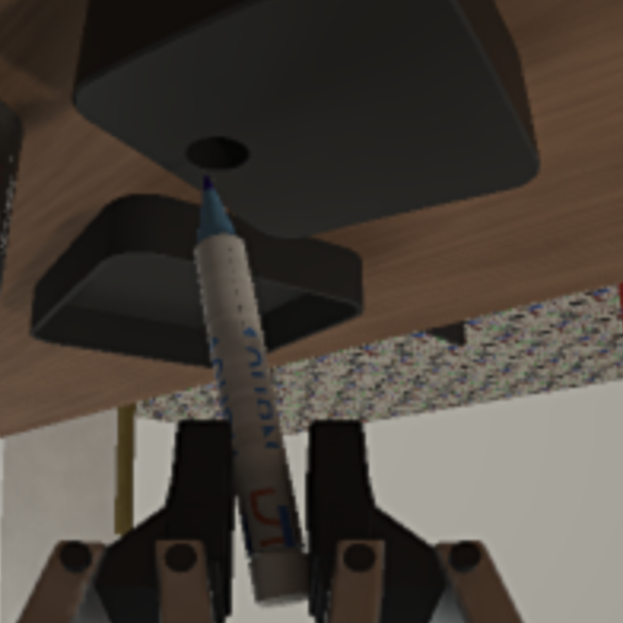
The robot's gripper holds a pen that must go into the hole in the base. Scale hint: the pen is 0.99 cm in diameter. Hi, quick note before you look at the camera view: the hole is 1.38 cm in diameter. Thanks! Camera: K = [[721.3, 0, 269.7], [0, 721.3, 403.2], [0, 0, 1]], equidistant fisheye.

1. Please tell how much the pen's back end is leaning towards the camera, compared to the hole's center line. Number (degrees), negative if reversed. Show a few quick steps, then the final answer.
If it were straight, the pen would be seen about 60° from end-on
It's seen about 51° from end-on
Its back end leans 60 - 51 = 9° nearer to the camera, so its leading end points further from the camera
Final answer: 9
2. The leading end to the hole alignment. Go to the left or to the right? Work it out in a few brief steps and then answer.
Leading end at (206, 176), hole at (217, 154)
Gap along the axis ≈ 5.4 mm
Pushed straight in, it lands at (207, 154)
Its miss has a component of 10.5 px to the left
Scale that way ≈ 4.7 px/mm
Offset = 10.5 / 4.7 = 2.2 mm
Final answer: Right
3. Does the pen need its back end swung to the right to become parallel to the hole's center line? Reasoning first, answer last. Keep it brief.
Leading end at (206, 176)
50 mm back along its center line: (246, 394)
If it were straight, that would be at (198, 410)
The difference has a component of 45.8 px to the right
At about 5.46 px/mm, that's 45.8 / 5.46 = 8.4 mm
Its back end leans asin(8.4 / 50) = 10° that way, so its leading end points to the left
Final answer: No
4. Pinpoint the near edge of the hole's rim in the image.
(218, 136)
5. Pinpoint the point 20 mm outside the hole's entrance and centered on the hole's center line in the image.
(214, 238)
